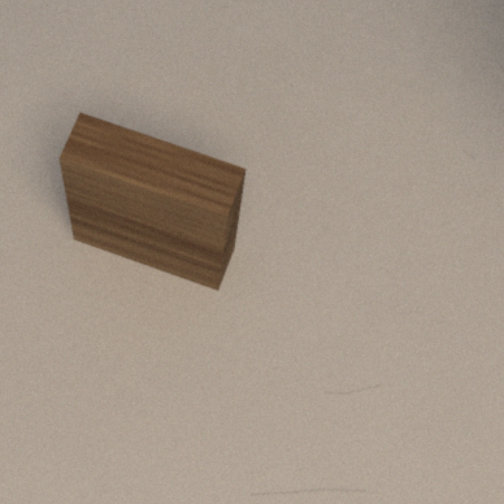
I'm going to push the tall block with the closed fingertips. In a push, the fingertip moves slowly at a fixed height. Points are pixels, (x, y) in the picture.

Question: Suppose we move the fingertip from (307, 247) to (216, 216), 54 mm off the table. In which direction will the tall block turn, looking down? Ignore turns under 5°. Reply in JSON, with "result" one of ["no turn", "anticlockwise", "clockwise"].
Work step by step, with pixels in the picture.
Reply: In the picture, it goes mostly left.
The center of mass is at (153, 206). Projected to the push's height, it's at (153, 194).
The push's line passes through the center of mass.
Pushing left, through the center of mass, slides it with almost no turn.
Answer: {"result": "no turn"}
